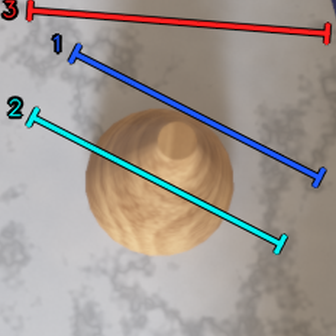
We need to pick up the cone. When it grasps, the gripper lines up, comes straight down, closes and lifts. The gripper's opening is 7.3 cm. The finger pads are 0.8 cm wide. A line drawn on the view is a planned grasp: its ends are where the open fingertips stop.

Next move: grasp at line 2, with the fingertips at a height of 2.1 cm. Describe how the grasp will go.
It's held firmly, and lifts cleanly.
